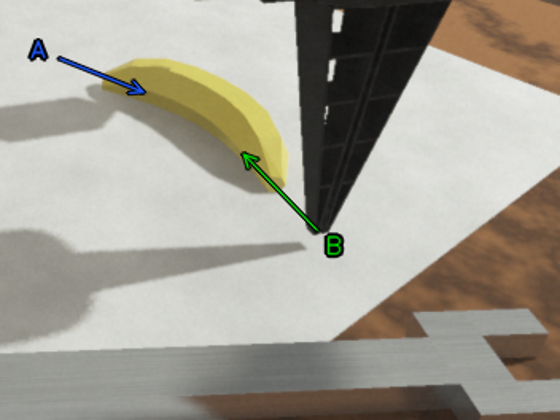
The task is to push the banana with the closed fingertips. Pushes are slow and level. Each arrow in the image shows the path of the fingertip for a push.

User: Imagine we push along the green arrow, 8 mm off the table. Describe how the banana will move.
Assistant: It slides along with almost no turn.
